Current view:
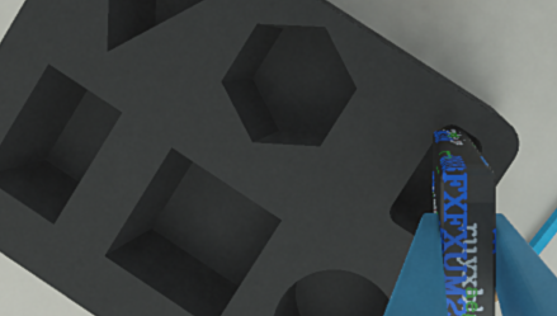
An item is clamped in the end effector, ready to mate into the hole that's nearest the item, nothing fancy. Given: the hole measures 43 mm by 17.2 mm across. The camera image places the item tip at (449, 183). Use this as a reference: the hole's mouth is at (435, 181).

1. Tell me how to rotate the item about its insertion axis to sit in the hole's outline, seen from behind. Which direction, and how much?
Clockwise, 32.8 degrees
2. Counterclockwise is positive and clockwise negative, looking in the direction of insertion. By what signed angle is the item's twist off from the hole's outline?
+32.8°
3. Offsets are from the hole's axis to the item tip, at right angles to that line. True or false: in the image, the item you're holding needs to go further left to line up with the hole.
True
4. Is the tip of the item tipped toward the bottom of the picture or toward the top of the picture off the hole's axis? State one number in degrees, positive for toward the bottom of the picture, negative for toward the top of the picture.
0.9
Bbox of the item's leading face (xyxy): [434, 132, 465, 235]
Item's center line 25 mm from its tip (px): (455, 204)
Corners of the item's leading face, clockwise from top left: (434, 132), (465, 132), (464, 235), (434, 235)
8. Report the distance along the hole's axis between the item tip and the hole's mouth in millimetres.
Unclear from nearly end-on: roughly 0 to 16 mm. A look from the side would settle it.
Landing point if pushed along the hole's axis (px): (449, 178)
